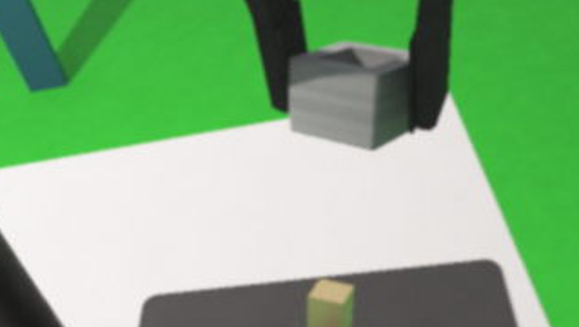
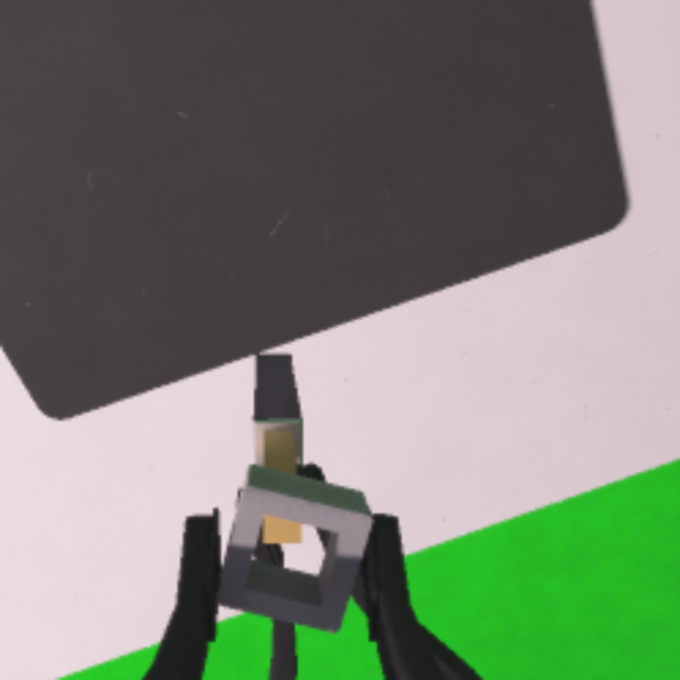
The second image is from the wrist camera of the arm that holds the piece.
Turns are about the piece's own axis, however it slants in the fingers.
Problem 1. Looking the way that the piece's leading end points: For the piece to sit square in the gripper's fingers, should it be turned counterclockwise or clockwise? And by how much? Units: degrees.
Counterclockwise, 15 degrees
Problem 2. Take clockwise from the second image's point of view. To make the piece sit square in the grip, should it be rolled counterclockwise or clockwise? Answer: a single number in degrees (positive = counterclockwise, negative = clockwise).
15
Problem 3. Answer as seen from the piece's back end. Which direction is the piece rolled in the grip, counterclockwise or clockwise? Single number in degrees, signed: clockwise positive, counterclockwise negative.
15
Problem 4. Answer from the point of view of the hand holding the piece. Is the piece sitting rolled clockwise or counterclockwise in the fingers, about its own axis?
Clockwise
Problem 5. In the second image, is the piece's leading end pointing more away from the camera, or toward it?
Away
